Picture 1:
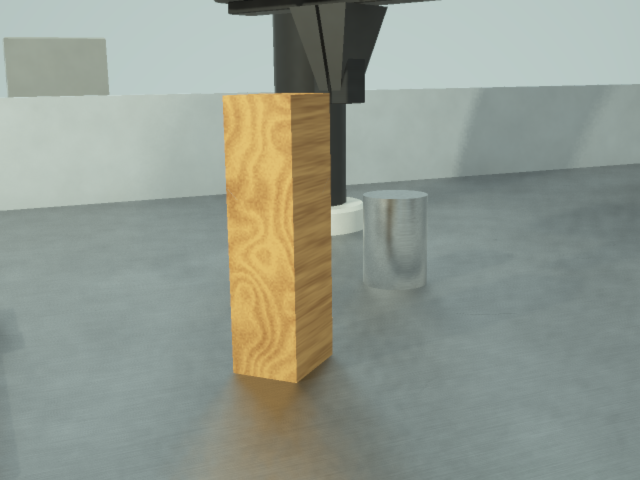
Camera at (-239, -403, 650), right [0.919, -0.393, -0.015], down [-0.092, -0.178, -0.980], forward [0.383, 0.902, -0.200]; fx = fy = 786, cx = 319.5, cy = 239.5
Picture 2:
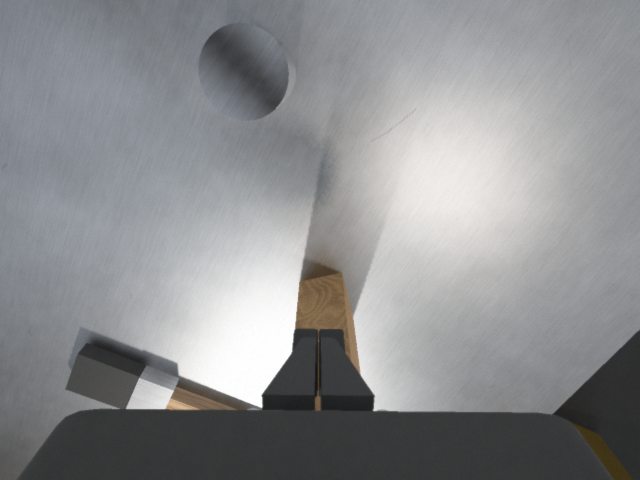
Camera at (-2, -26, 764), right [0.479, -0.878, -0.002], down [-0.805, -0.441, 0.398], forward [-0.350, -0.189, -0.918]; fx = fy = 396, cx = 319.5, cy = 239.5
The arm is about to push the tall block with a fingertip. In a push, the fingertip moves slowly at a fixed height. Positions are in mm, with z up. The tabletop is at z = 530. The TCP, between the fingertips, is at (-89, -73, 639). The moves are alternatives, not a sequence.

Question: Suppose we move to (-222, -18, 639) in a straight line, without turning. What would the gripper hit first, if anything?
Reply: Nothing

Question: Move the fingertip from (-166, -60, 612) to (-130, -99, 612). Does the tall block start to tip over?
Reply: Yes
